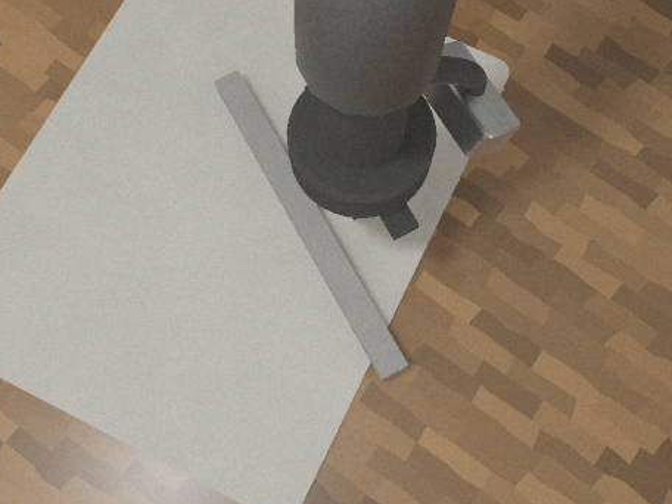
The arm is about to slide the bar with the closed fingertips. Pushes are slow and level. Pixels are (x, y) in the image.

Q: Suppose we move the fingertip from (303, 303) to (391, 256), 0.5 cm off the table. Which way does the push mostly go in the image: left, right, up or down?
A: right

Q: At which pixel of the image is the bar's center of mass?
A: (306, 219)

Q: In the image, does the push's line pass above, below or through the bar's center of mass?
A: Below it

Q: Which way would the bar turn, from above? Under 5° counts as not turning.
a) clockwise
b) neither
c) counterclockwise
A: c
